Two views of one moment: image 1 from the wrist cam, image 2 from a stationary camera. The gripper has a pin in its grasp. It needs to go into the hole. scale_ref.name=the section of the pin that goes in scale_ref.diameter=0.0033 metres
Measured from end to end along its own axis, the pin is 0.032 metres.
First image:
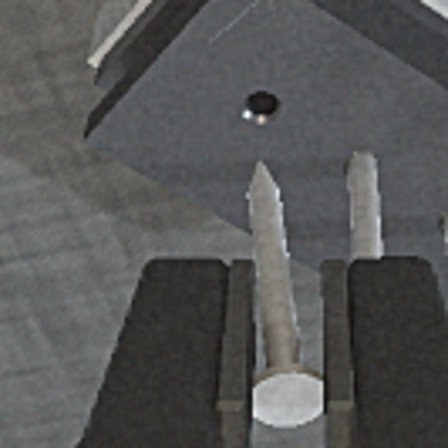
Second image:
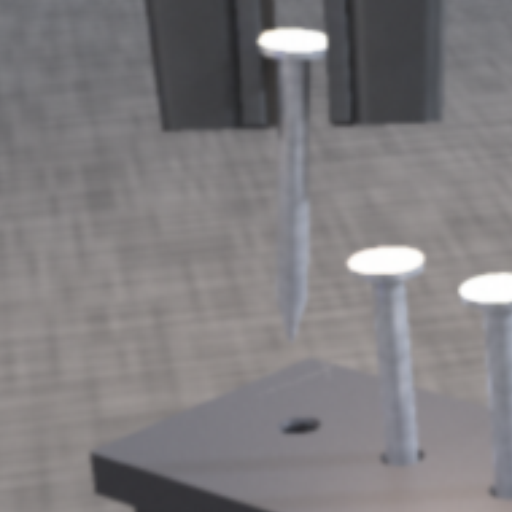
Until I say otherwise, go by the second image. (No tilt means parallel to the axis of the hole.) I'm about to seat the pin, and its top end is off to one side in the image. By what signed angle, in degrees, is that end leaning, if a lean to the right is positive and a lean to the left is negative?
6°
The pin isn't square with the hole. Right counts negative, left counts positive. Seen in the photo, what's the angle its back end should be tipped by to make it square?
6°
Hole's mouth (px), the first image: (261, 107)
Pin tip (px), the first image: (259, 162)
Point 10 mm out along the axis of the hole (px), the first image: (259, 165)
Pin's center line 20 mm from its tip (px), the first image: (276, 298)
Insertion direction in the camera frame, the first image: [0.02, -0.56, 0.83]
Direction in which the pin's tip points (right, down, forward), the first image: [-0.08, -0.56, 0.82]
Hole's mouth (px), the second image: (299, 425)
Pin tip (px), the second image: (290, 341)
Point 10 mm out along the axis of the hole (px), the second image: (290, 337)
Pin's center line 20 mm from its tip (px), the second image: (293, 157)
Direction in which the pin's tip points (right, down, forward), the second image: [-0.08, 0.91, 0.40]
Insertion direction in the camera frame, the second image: [0.03, 0.92, 0.40]
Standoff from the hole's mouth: 10 mm
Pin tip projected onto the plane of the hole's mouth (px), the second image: (299, 425)
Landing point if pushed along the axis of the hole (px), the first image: (261, 107)
